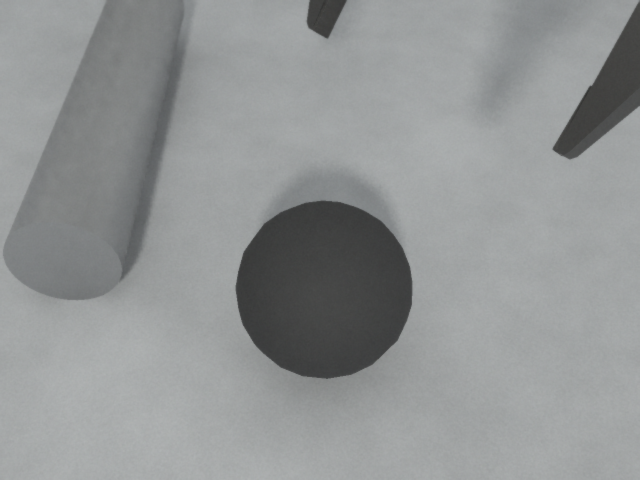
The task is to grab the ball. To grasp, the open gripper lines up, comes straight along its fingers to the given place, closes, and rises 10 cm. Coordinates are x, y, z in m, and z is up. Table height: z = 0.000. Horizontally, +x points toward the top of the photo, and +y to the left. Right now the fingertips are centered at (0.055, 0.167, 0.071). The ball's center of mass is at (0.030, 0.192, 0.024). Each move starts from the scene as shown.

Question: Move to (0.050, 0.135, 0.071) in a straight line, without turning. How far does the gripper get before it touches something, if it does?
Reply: All the way

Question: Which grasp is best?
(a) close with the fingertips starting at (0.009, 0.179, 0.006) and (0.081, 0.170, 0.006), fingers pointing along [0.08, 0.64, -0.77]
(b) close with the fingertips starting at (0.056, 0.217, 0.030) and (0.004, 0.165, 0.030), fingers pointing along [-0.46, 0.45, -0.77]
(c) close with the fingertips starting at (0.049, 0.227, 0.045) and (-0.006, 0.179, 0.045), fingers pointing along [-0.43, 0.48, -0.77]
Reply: (b)
